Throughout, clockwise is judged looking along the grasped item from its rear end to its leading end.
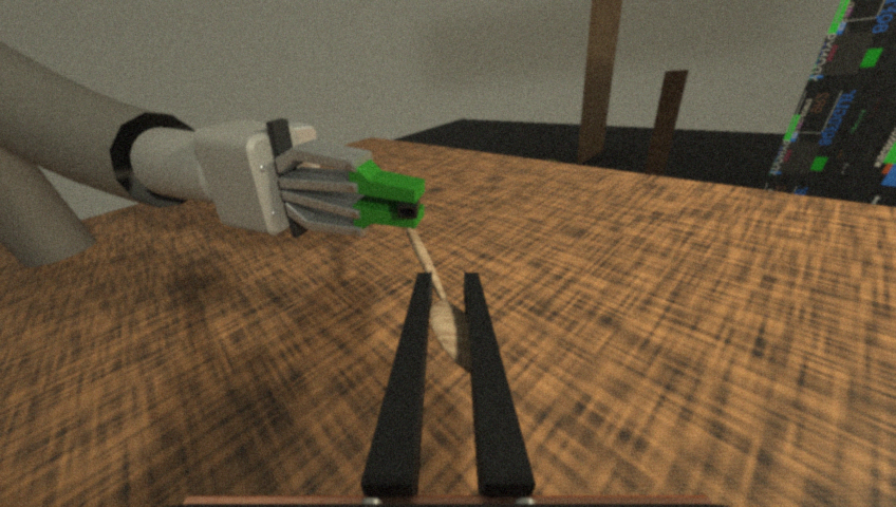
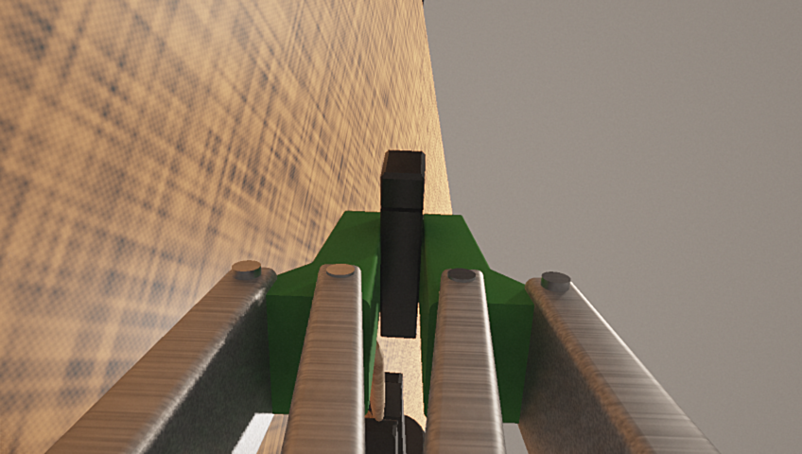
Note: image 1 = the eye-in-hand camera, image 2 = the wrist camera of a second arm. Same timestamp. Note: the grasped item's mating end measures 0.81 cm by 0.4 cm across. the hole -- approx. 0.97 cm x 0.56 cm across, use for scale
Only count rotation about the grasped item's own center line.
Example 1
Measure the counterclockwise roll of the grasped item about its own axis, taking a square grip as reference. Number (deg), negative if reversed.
-32
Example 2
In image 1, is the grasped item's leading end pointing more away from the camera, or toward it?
Away
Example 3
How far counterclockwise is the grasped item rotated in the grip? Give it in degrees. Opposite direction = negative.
-32
